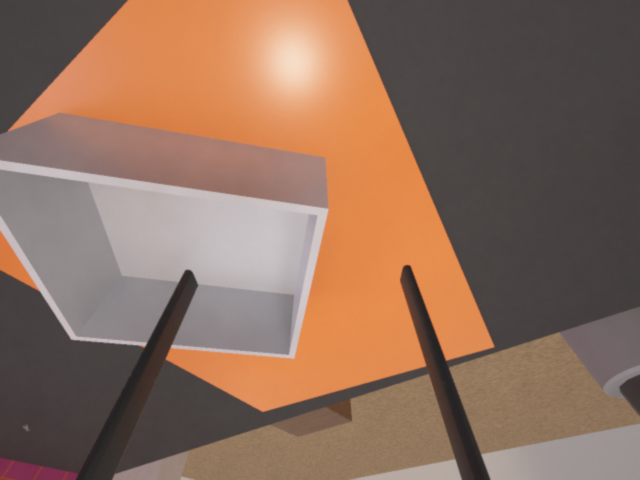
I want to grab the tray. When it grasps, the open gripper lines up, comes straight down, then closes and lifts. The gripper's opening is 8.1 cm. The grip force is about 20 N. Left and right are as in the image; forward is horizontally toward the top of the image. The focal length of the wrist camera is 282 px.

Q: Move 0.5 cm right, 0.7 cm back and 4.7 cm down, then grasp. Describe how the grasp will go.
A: It's held firmly, and lifts cleanly.

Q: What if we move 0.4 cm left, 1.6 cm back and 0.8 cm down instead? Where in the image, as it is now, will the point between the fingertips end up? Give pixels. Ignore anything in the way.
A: (292, 287)
